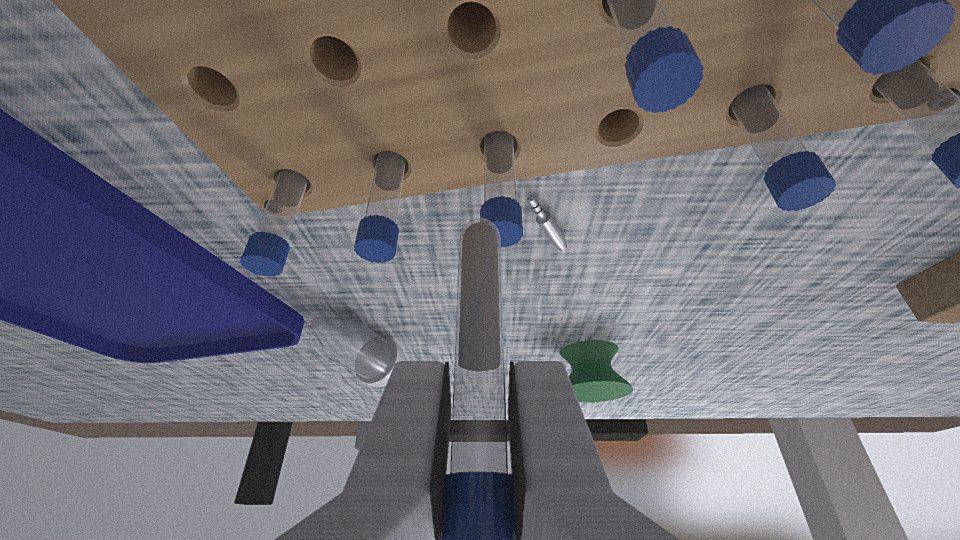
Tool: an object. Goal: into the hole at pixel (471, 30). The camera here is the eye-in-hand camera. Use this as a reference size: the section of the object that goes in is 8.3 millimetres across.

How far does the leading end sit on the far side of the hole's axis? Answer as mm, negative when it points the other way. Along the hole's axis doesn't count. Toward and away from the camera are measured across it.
+20
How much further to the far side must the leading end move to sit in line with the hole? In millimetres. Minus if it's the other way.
-20
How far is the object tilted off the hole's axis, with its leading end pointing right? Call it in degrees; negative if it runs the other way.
0
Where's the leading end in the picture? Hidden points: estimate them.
(479, 223)
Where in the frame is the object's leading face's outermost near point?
(480, 217)
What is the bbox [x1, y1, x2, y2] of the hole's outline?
[447, 3, 496, 54]
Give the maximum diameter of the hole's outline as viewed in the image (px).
51
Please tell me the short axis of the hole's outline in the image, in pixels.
49
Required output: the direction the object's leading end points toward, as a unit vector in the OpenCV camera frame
[0.00, -0.84, 0.55]
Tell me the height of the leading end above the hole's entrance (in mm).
36
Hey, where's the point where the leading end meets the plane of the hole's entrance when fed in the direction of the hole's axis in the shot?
(480, 113)
